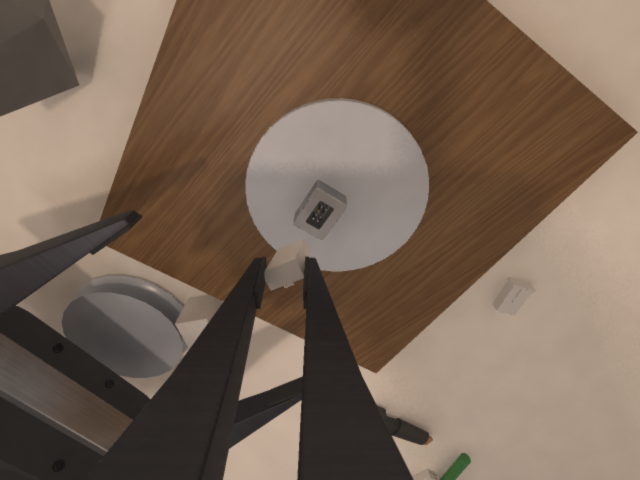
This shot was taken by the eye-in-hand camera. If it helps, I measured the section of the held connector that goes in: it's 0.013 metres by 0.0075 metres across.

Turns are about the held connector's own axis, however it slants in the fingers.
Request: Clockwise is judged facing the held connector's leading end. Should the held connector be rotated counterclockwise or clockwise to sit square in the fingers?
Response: Counterclockwise
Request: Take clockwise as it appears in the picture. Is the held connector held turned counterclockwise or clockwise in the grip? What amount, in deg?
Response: Counterclockwise, 26°
